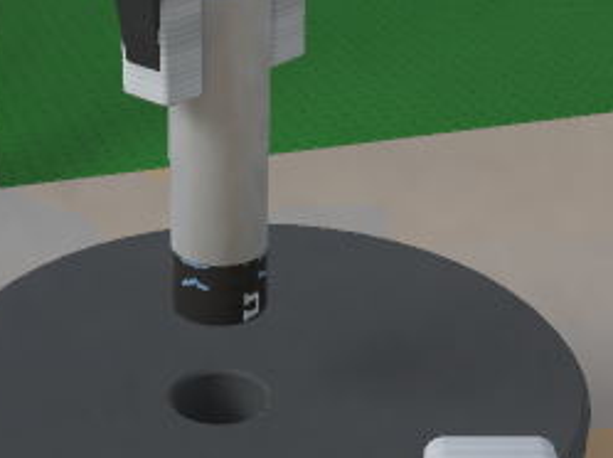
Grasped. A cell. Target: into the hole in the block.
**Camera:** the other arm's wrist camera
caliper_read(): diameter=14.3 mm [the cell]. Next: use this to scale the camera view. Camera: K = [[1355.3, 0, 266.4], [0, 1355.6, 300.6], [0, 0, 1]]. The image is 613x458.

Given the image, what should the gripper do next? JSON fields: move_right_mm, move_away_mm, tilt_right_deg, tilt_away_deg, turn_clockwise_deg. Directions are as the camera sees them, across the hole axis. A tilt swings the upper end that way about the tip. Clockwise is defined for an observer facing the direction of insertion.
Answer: {"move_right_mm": 0.0, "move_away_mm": 0.2, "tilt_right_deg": 0, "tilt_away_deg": 0, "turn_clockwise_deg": 0}

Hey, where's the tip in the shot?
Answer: [219, 304]

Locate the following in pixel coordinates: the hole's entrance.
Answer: [219, 395]

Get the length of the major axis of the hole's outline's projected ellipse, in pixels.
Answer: 95

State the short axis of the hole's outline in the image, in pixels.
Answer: 52

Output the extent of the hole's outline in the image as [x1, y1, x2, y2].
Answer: [171, 370, 266, 422]

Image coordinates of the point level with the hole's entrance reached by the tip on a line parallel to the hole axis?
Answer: [219, 396]
